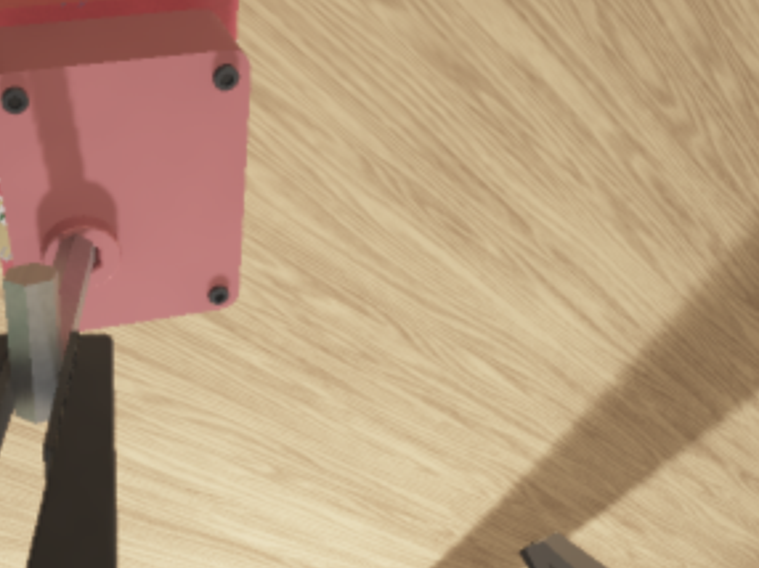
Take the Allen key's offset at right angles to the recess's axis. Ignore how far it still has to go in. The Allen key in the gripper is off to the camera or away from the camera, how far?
To the camera, 4 mm.

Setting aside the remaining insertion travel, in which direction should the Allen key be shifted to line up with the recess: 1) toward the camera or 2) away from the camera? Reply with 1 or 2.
2

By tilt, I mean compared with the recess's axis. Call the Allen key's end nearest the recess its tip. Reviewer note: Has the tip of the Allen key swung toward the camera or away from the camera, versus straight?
The tip has swung 16° away from the camera.

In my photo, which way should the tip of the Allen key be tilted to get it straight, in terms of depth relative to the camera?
Toward the camera

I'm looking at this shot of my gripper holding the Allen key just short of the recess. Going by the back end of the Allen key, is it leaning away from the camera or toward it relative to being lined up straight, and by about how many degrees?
Toward the camera, 16°

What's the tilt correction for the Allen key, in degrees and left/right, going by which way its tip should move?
11° left

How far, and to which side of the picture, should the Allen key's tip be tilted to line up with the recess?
11° to the left
